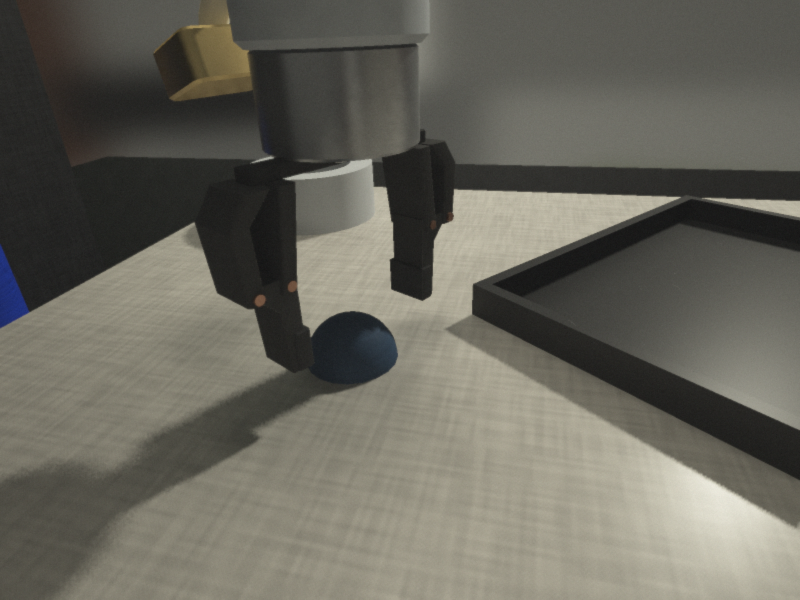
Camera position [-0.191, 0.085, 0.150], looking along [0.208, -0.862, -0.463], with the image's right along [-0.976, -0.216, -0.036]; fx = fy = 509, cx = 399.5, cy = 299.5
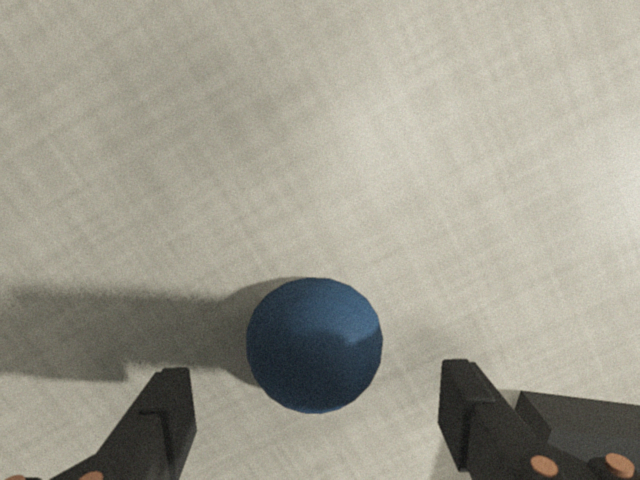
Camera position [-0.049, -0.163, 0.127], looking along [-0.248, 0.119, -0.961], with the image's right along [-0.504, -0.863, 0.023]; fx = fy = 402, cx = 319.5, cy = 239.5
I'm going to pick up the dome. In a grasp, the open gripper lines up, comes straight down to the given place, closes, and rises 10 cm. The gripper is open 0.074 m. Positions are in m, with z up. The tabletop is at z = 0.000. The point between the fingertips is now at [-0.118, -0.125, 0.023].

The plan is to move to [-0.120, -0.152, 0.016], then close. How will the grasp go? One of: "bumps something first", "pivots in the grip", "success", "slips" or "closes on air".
bumps something first

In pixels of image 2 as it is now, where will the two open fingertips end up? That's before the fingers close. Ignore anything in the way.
[274, 352] and [510, 345]

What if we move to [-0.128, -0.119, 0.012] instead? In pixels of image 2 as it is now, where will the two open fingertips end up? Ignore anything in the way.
[207, 408] and [426, 401]
